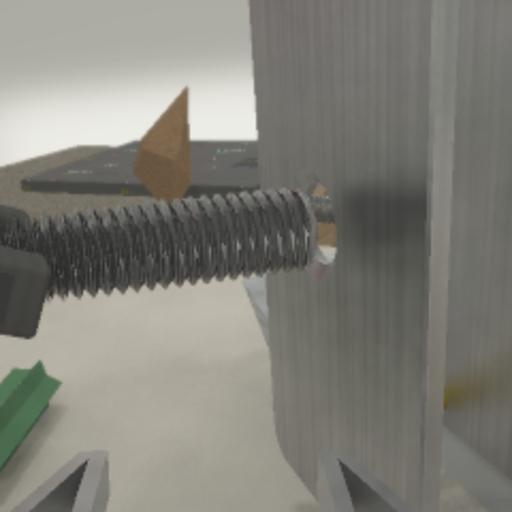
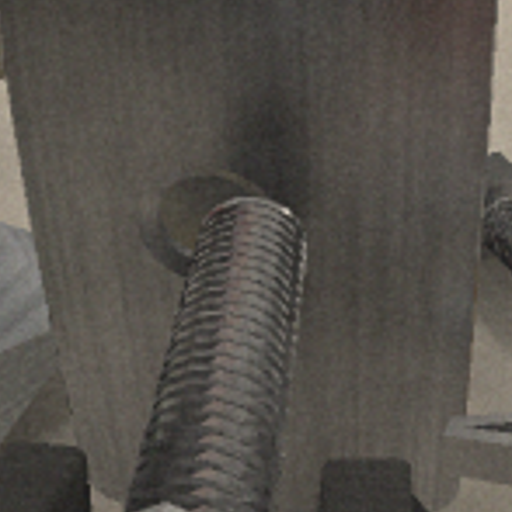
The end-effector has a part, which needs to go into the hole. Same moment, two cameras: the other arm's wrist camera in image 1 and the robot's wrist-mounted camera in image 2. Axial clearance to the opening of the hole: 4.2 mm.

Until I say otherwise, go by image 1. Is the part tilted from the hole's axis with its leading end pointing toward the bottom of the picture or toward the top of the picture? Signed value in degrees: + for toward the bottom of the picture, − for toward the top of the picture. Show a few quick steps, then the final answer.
Leading end at [300, 228]
30 mm back along its center line: [86, 253]
If it were straight, that would be at [88, 266]
The difference has a component of 13.2 px toward the top of the picture
At about 7.77 px/mm, that's 13.2 / 7.77 = 1.7 mm
Its rear end leans asin(1.7 / 30) = 3° that way, so its leading end points toward the bottom of the picture
Final answer: 3
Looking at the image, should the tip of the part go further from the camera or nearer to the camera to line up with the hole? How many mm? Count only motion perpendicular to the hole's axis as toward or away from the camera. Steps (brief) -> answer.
Image 1: leading end at [300, 228], hole at [311, 224]
Image 2: leading end at [253, 240], hole at [208, 227]
Let g be the gap along the axis, d the offset away from image 1's camera, and s the offset downward in image 1
s ≈ 0.3 mm
In image 1 it looks 1.5 mm out along the axis: 0.92 g + 0.4 d = 1.5
In image 2 it looks 5.1 mm across the axis (right is positive): -0.85 d + 0.53 s = 5.1
Solving: g = 4.2 mm, d = -5.8 mm
Final answer: further, 5.8 mm
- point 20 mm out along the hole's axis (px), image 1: [182, 247]
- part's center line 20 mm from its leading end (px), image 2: [230, 356]
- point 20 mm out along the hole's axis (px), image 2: [180, 345]
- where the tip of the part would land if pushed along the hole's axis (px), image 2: [257, 218]
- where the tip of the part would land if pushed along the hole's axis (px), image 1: [327, 224]
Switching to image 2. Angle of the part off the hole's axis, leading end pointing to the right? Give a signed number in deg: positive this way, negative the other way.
1
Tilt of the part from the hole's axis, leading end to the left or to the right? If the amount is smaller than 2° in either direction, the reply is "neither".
neither
